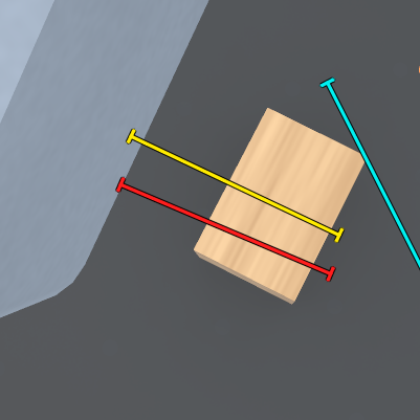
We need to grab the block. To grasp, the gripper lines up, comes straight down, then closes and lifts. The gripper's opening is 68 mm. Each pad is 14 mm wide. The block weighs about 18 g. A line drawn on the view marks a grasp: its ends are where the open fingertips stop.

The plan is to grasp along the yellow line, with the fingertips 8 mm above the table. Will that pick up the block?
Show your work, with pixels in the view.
Open fingertips: (131, 136) and (339, 235)
Way in: clear.
The fingers overlap it by 14 mm from their tips.
Width at the pads: 30 mm
Once gripped, the pads press on it head-on.
Weight: about 18 g
Center of mass: (280, 208), 1 mm horizontally from the middle of where it's gripped
The pads can hold that.
Answer: Yes.
